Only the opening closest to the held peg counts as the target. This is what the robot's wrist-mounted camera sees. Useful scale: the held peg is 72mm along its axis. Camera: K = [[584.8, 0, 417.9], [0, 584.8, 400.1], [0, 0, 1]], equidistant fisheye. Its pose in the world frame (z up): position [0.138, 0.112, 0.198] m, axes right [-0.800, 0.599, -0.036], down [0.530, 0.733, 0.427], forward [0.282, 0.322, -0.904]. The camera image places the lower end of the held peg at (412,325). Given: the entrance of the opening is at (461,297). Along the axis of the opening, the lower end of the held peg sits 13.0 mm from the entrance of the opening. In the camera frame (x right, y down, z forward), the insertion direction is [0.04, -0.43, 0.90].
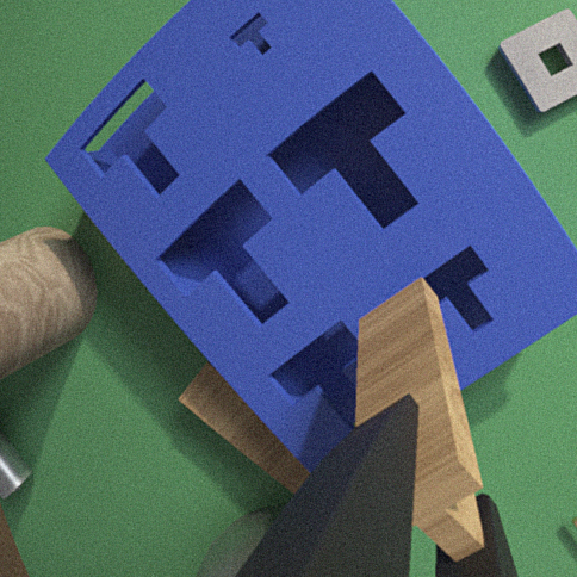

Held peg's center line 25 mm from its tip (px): (419,375)
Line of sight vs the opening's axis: 15 degrees
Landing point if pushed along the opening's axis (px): (414,311)
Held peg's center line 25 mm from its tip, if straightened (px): (407,359)
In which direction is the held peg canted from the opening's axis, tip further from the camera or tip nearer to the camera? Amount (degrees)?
9 degrees nearer
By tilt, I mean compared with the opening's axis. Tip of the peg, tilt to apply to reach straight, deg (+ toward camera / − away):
-9°
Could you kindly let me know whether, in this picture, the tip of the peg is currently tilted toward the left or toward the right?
The tip is tilted toward the left.
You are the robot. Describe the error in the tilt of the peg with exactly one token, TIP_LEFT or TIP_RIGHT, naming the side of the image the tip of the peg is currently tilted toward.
TIP_LEFT
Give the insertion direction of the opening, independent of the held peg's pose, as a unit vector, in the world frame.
[0.00, 0.00, -1.00]
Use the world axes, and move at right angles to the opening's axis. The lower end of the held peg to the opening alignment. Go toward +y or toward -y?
+y
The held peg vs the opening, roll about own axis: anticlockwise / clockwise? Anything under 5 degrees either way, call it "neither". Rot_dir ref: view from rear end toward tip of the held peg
neither
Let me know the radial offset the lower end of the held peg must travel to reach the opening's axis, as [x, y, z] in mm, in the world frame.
[-13.3, 4.5, 0.0]
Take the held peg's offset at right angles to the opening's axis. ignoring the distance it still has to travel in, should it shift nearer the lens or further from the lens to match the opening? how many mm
nearer the lens, 4.5 mm
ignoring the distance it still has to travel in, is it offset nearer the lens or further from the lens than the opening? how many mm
further from the lens, 4.5 mm
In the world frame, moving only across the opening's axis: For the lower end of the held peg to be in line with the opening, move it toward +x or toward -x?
-x
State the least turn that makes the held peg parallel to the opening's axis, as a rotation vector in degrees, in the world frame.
[11, 0, 0]
